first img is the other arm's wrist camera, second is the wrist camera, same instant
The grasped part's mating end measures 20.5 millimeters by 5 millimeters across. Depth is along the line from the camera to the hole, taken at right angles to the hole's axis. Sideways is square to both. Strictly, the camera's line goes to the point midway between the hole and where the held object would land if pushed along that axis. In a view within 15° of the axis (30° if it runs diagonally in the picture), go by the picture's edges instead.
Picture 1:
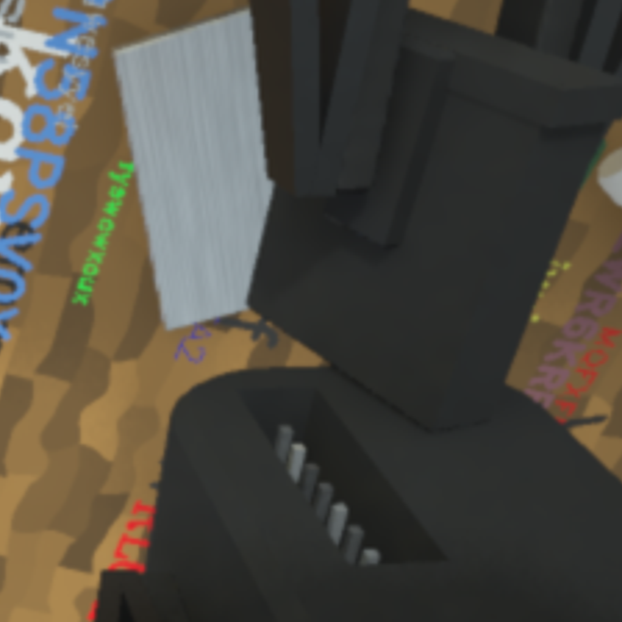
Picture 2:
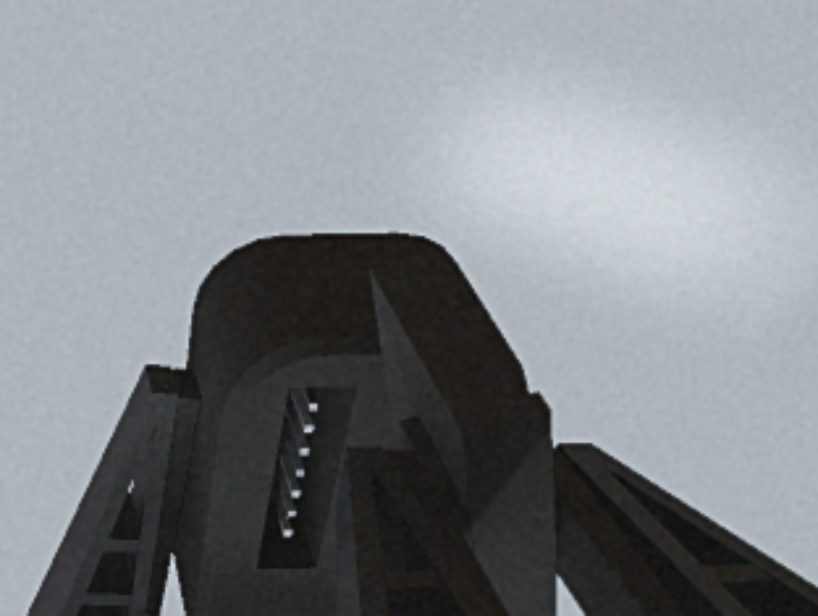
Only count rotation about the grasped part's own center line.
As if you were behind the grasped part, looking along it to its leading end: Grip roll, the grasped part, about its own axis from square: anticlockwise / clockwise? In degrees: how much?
Anticlockwise, 18 deg

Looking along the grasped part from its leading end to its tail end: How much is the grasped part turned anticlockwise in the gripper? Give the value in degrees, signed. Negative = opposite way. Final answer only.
-18

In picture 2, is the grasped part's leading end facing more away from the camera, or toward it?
Away
